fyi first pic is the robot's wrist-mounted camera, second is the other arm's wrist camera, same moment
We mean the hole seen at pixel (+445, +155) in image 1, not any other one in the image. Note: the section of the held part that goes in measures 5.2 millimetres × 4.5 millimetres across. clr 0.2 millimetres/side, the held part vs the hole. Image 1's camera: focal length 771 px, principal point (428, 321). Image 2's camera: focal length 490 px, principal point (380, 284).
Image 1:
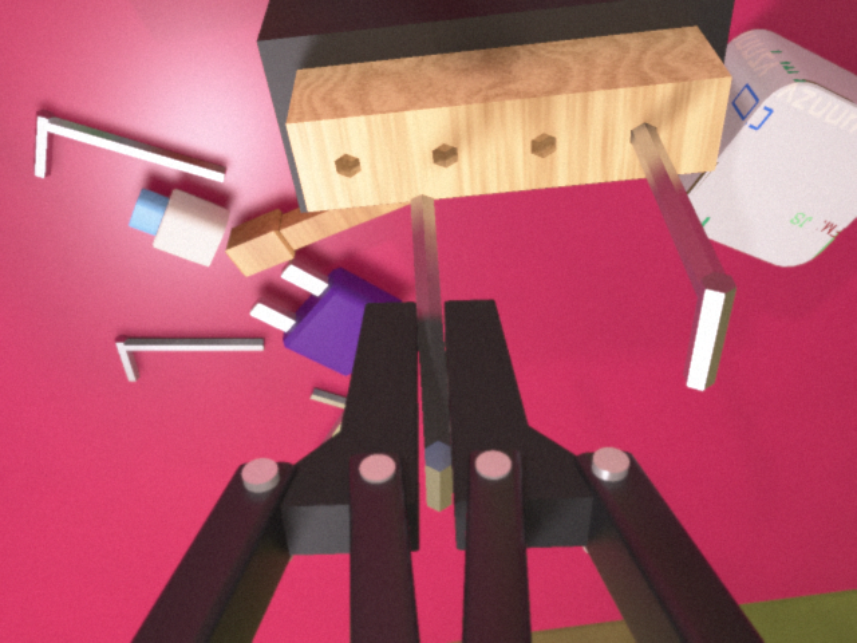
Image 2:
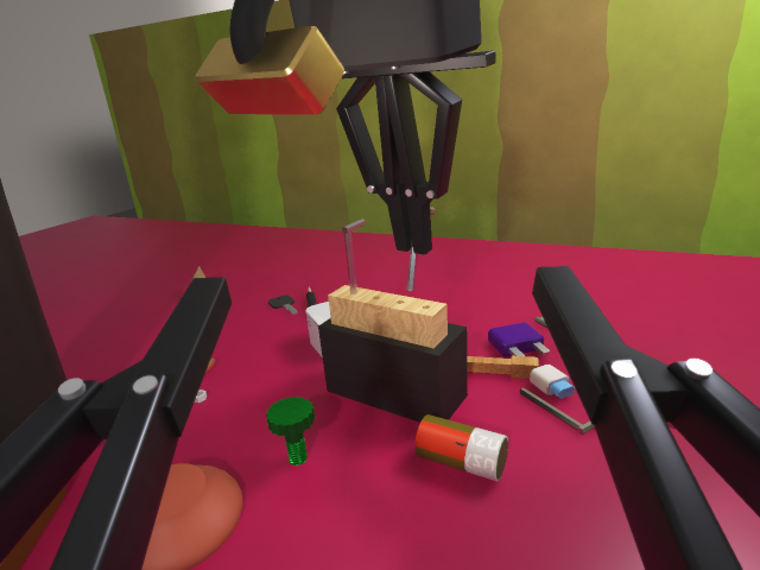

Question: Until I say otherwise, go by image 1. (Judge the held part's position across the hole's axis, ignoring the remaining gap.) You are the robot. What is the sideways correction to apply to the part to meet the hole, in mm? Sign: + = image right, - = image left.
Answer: +5.2 mm
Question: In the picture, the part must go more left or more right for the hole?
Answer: More right
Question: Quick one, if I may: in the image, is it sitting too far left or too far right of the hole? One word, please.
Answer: left
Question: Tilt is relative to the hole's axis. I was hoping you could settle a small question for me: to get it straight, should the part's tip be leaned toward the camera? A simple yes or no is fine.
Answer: No
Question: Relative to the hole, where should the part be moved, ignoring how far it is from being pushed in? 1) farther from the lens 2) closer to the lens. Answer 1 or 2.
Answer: 2
